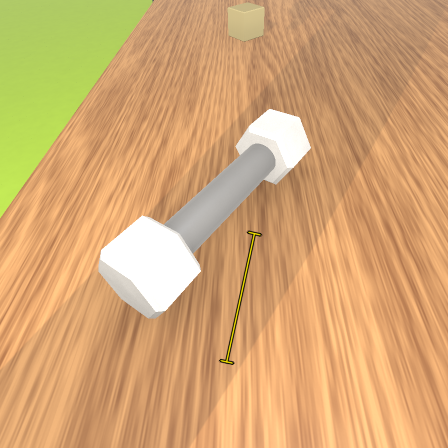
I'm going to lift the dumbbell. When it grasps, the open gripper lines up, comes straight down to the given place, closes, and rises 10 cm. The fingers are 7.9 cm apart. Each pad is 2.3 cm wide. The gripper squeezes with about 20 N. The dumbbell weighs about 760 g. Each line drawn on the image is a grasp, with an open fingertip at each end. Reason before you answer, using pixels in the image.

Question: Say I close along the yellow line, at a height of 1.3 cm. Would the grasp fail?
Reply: Open fingertips: (226, 361) and (254, 233)
Way in: clear.
Between the pads: nothing. They close 0.9 cm to the side of it.
Answer: Yes.
